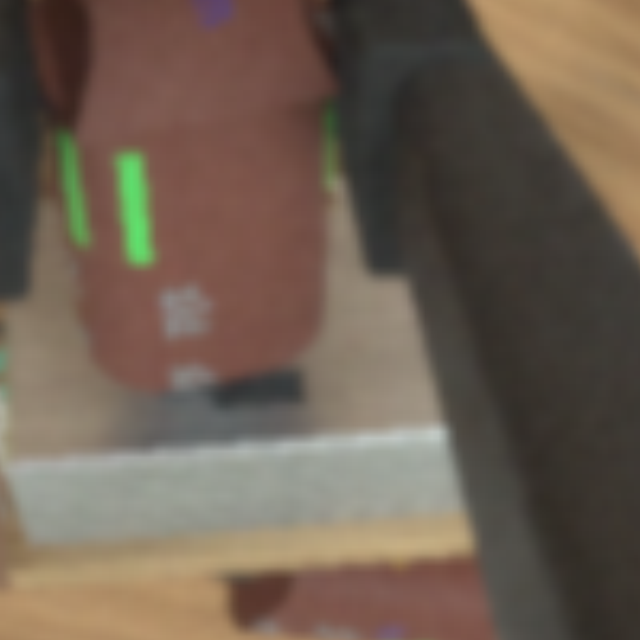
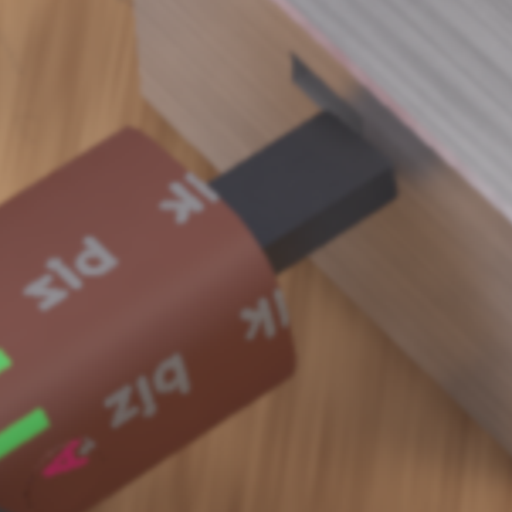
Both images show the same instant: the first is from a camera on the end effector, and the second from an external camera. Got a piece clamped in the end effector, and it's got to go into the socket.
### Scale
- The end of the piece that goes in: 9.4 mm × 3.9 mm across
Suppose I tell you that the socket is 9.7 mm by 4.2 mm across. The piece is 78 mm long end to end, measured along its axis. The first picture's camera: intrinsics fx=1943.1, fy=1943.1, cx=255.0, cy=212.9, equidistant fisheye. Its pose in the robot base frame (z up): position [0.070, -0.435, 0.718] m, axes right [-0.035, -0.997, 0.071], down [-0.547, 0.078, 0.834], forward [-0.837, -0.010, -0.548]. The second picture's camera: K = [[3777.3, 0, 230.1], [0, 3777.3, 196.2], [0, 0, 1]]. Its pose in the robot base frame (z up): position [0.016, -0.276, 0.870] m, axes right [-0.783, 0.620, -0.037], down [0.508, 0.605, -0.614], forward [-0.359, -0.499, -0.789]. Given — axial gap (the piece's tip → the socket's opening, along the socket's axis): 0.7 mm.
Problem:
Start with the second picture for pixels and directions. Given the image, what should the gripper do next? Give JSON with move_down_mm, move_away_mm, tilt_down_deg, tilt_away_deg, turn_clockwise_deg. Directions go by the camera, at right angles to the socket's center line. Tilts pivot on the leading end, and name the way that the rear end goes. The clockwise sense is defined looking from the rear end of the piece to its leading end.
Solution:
{"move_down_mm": -5.3, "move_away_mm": 2.0, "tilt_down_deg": 1, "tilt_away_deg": -2, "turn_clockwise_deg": 9}
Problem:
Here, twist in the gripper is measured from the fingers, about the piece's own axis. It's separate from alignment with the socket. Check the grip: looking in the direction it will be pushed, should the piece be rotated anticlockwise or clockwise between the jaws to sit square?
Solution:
It should be rotated clockwise between the jaws.
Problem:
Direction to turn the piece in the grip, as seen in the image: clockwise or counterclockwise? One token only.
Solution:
clockwise
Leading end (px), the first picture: [203, 379]
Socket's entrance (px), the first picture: [258, 387]
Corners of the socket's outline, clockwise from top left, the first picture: [210, 373], [302, 366], [306, 401], [213, 409]
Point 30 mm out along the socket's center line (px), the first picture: [247, 233]
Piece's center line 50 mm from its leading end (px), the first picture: [184, 79]
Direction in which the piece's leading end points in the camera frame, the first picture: [0.01, 0.57, 0.82]
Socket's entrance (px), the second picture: [327, 99]
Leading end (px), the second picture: [363, 151]
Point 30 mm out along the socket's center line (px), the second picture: [42, 282]
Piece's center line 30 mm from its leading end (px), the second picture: [72, 337]
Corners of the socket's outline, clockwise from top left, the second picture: [290, 49], [363, 117], [363, 149], [291, 81]
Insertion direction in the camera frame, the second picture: [0.78, -0.51, 0.36]
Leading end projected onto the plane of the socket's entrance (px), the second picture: [369, 147]
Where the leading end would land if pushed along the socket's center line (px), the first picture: [203, 382]
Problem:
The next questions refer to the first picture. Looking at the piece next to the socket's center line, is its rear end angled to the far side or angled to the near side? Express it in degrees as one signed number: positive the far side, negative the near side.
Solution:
1
